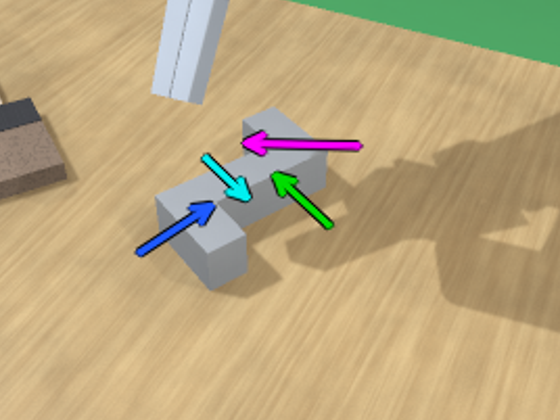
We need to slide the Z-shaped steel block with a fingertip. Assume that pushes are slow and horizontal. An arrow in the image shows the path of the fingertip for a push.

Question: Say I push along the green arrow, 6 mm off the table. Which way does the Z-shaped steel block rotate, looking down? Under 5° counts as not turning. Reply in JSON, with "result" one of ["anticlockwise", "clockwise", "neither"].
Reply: {"result": "anticlockwise"}
